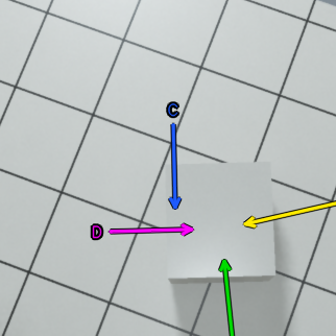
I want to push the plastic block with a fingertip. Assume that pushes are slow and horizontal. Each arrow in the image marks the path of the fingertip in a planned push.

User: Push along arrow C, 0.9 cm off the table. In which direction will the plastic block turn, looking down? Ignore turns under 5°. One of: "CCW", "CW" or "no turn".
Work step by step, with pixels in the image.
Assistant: The push goes from [173, 124] to [175, 207].
In the image, it goes mostly down.
The center of mass is at [218, 225].
The push's line passes left of the center of mass.
Pushing down, left of the center of mass, turns it counterclockwise.
Answer: CCW
